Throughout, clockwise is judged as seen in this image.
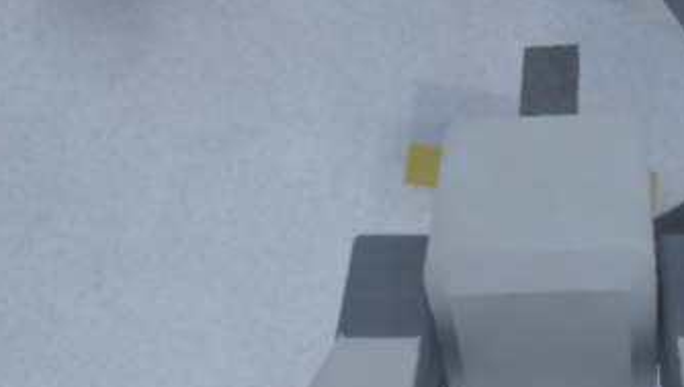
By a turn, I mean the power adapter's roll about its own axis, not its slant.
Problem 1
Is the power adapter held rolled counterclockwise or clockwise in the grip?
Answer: Counterclockwise

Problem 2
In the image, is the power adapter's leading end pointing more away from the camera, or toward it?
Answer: Away
